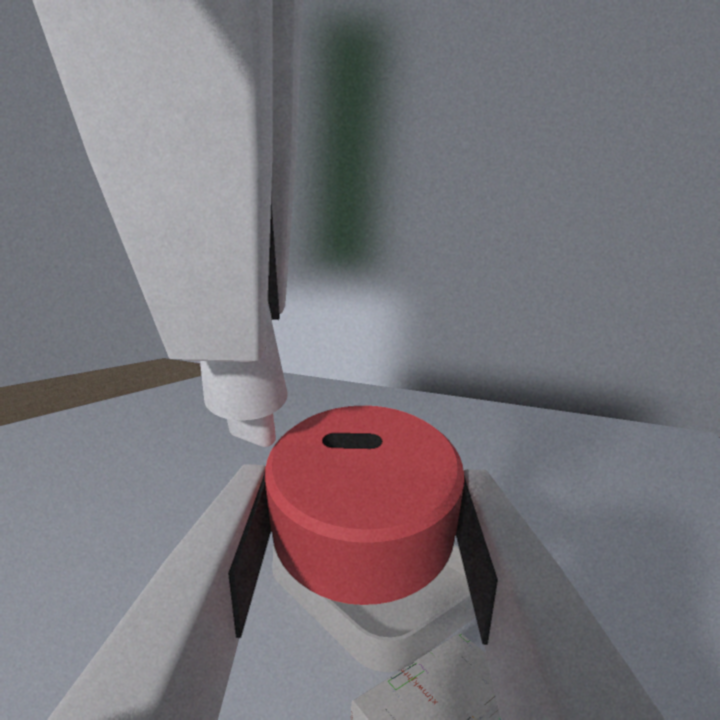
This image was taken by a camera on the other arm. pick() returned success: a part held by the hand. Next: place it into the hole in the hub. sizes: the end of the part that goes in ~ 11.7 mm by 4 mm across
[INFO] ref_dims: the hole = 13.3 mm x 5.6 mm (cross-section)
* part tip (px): [252, 435]
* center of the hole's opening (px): [352, 440]
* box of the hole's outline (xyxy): [321, 432, 382, 449]
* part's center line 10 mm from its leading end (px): [246, 399]
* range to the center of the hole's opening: 10.2 cm
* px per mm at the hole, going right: 4.6
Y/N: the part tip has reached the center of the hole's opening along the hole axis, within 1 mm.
yes
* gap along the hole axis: 0 mm
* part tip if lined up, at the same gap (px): [352, 439]
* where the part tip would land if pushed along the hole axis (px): [252, 437]
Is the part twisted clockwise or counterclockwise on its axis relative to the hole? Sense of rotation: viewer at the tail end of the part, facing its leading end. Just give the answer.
clockwise
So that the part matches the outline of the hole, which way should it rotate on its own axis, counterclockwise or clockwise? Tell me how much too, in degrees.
25 degrees counterclockwise
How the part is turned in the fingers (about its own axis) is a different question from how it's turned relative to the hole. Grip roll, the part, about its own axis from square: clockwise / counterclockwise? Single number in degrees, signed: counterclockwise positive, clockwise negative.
-25
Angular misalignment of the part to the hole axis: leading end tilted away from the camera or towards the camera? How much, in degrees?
4 degrees away
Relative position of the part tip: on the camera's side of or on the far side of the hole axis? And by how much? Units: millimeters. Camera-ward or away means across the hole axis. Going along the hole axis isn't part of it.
4 mm to the far side
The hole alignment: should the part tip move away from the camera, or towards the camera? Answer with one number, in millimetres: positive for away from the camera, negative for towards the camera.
-4
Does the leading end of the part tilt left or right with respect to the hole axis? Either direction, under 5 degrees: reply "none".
none
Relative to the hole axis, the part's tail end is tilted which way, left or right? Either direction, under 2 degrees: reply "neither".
neither
